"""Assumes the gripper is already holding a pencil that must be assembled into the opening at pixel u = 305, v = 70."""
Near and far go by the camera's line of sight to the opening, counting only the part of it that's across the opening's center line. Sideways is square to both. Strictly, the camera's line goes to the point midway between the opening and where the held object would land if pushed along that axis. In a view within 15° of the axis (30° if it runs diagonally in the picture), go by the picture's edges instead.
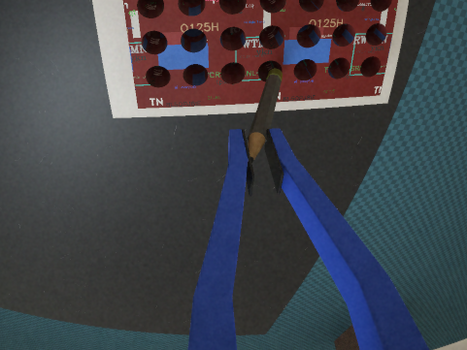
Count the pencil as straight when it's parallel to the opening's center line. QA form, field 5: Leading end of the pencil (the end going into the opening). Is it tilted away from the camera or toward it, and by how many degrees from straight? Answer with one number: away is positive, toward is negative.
13°
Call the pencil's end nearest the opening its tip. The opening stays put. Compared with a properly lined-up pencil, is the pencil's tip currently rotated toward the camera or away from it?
The tip is rotated 13° away from the camera.
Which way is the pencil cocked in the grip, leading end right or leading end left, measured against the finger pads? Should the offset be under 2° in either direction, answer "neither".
Right
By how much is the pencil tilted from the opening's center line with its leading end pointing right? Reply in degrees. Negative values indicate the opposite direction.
14
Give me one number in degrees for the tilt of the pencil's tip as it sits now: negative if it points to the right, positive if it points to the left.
-14°
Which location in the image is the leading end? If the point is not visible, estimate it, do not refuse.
[275, 74]
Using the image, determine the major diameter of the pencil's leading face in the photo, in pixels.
11 px
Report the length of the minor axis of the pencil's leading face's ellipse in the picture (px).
10 px
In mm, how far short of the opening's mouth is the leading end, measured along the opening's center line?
1 mm
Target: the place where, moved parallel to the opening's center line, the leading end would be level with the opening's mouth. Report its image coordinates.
[275, 73]
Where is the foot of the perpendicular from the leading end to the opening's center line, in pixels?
[306, 71]
